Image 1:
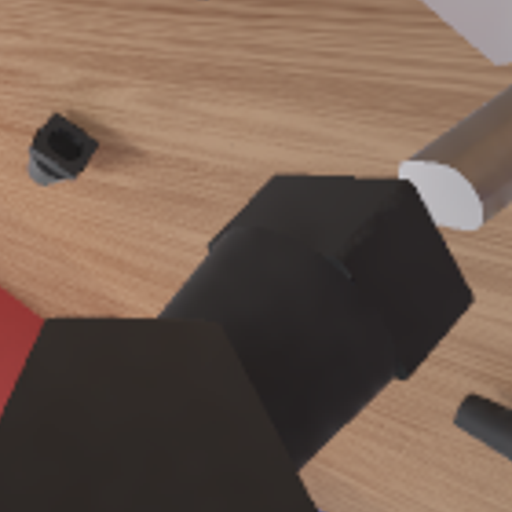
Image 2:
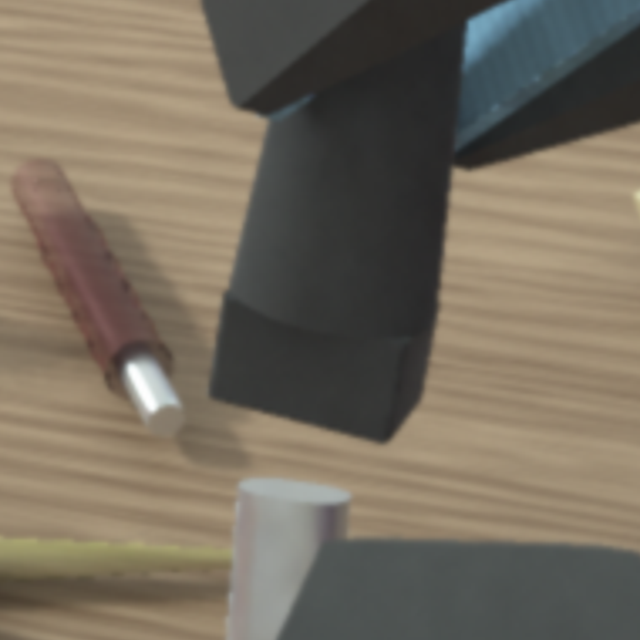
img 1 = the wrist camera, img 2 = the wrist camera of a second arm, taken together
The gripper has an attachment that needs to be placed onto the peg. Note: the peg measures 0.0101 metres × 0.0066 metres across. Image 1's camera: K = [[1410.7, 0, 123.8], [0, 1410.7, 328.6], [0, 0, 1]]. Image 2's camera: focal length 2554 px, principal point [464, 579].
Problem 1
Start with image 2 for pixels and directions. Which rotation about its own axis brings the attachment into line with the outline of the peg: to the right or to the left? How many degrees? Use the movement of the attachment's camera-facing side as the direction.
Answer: left, 1.2 degrees
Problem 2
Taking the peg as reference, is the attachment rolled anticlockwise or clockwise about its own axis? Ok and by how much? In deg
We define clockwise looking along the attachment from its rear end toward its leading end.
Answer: anticlockwise, 1.2 degrees
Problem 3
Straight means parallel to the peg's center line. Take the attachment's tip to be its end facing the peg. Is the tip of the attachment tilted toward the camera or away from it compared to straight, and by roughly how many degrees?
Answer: Away from the camera, 9.1°
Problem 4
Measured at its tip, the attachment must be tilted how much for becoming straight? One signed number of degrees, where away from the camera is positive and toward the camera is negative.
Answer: -9.1°
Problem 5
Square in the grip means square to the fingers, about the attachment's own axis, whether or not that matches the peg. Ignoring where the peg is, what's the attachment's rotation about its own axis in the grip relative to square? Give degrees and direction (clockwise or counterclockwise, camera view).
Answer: 32.7° counterclockwise
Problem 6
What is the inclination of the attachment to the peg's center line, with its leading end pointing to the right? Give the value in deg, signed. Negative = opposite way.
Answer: -4.7
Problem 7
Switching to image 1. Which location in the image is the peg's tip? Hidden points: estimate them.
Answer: [439, 195]
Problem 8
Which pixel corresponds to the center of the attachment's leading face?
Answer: [373, 234]
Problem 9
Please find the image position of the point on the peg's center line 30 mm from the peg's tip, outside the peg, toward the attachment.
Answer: [170, 393]
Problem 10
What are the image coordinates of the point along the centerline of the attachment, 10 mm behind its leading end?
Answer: [299, 315]
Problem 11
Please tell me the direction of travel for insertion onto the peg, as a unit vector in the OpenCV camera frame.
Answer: [0.78, -0.55, 0.31]
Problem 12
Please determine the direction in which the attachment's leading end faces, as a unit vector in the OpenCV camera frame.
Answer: [0.65, -0.67, 0.35]
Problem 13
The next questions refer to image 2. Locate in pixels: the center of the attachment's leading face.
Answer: [316, 399]
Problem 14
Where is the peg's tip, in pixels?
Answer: [294, 490]
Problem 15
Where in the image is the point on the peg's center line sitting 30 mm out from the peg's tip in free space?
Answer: [322, 148]
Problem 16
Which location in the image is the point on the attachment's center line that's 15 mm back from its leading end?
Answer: [344, 237]
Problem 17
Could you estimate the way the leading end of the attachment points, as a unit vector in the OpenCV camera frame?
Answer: [-0.18, 0.89, 0.42]
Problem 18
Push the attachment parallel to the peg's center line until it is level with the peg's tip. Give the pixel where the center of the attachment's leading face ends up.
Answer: [308, 488]
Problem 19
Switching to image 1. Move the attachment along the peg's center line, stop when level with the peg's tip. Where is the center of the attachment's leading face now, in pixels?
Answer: [442, 183]
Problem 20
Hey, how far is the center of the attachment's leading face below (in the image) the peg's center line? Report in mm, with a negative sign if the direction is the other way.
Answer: -1
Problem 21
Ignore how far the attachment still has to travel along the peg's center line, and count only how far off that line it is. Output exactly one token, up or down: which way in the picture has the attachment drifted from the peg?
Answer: up
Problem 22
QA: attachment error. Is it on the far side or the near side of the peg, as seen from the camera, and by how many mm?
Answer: Near side, 1 mm
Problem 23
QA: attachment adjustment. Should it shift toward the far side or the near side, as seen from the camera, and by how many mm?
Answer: Far side, 1 mm
